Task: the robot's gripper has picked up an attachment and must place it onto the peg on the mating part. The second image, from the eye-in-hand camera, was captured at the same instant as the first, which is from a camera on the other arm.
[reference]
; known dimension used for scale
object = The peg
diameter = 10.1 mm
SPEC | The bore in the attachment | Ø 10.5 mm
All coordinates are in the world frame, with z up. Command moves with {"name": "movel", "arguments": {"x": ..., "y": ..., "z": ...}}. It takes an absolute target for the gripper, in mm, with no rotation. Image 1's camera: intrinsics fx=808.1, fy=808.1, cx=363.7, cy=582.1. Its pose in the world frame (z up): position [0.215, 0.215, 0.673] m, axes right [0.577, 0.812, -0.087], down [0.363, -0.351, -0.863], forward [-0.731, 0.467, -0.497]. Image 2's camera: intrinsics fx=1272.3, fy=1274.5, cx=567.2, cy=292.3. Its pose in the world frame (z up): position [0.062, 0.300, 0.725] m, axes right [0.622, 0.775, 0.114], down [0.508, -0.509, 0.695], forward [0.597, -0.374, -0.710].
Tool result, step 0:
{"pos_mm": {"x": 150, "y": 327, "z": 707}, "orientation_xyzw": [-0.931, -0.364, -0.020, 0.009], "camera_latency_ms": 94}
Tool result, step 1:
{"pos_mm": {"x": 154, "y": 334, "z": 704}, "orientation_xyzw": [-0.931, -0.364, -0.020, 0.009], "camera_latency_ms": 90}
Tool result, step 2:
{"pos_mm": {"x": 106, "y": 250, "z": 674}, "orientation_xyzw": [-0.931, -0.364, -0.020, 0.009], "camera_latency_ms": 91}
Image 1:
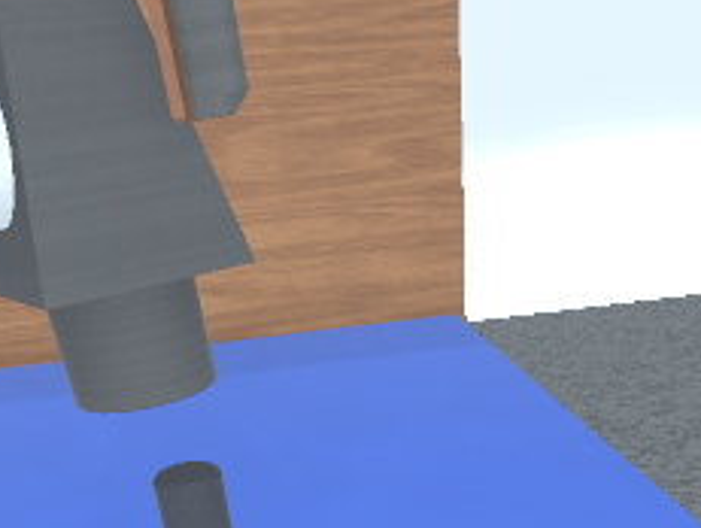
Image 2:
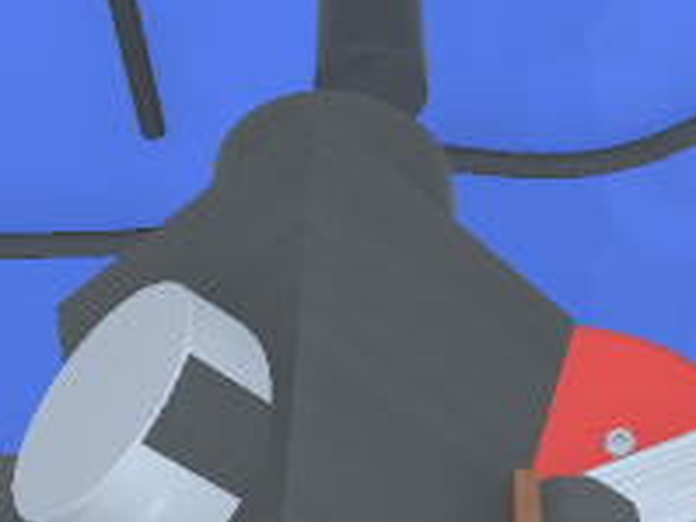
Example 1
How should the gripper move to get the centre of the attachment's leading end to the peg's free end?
{"name": "movel", "arguments": {"x": 108, "y": 252, "z": 662}}

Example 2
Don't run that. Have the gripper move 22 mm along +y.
{"name": "movel", "arguments": {"x": 106, "y": 272, "z": 674}}

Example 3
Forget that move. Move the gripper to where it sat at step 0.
{"name": "movel", "arguments": {"x": 150, "y": 327, "z": 707}}
